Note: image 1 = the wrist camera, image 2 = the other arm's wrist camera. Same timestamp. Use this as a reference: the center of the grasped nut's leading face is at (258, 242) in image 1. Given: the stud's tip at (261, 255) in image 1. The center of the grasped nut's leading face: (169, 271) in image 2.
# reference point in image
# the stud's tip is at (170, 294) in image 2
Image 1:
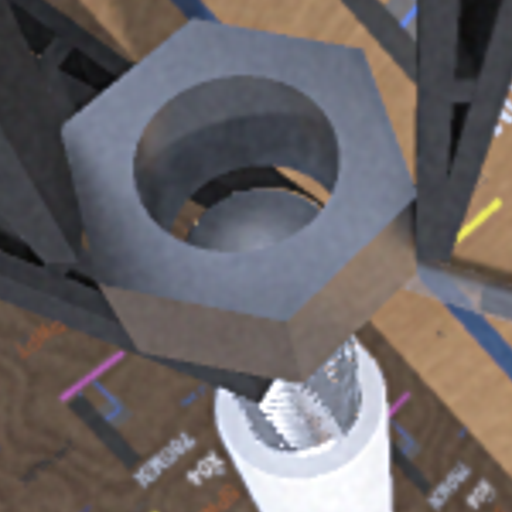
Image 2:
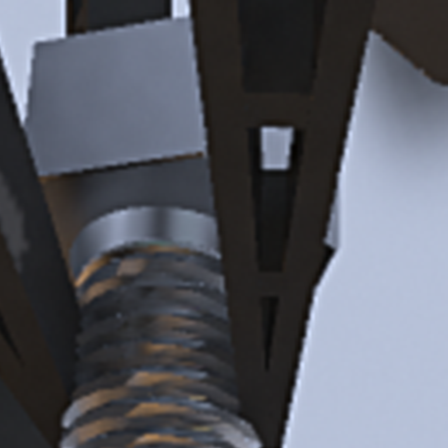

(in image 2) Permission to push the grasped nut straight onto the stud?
Yes. It's lined up and straight, so slide it straight on.
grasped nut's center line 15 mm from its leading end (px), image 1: (239, 171)
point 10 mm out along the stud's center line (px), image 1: (250, 212)
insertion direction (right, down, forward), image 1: [0.00, 0.36, 0.93]
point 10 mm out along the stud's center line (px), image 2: (174, 216)
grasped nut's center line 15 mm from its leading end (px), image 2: (176, 158)
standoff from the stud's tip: 3 mm
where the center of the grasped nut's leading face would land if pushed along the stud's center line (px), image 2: (168, 293)
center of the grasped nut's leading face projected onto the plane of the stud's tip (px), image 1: (261, 253)
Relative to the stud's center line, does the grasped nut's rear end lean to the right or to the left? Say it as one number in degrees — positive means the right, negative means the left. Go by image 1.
0
